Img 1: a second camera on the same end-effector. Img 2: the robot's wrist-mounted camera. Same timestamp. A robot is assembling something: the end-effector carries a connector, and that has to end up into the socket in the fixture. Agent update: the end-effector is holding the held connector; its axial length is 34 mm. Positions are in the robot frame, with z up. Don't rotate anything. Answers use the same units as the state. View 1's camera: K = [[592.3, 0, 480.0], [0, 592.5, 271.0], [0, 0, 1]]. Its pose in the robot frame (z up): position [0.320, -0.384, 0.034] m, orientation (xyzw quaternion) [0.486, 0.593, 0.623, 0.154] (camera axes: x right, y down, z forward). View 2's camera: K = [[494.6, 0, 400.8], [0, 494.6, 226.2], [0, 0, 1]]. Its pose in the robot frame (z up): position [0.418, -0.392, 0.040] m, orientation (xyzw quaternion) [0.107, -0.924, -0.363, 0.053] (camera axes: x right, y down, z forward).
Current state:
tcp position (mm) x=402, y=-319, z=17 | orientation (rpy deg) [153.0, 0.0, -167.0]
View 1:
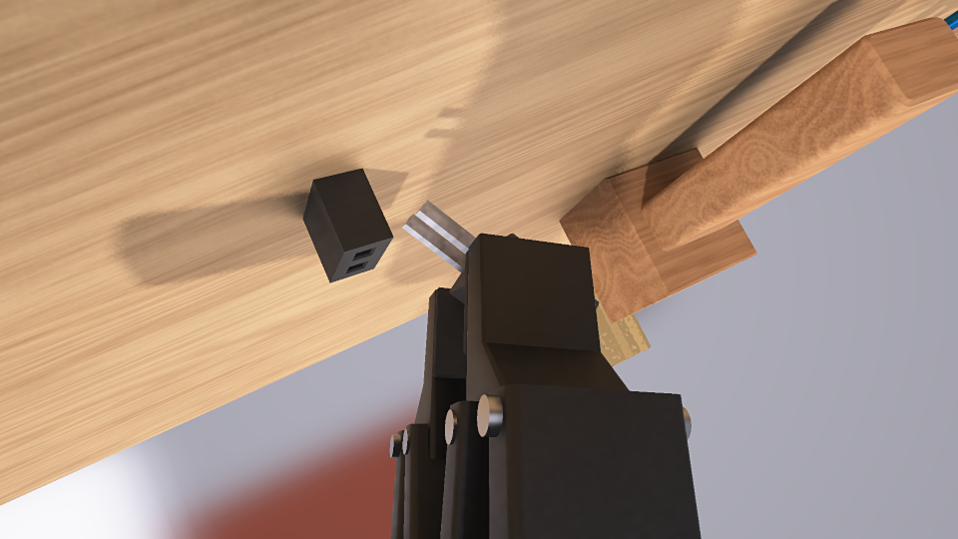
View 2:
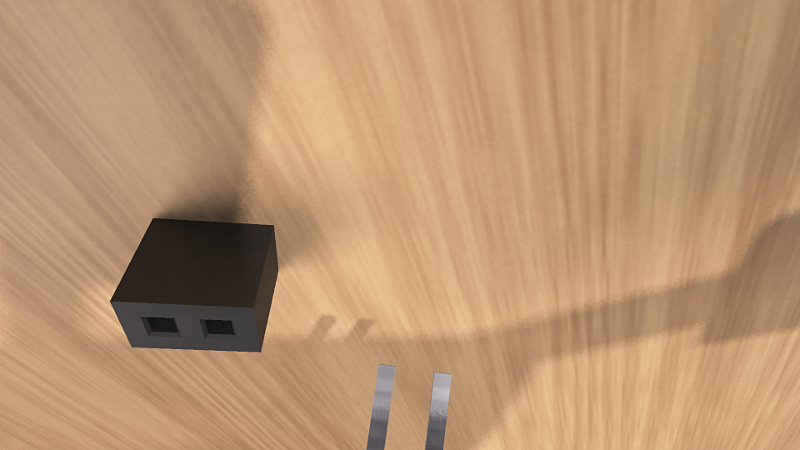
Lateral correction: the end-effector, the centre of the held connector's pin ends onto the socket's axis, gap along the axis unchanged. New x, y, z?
x=434, y=-316, z=17
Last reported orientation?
[153.0, 0.0, -167.0]
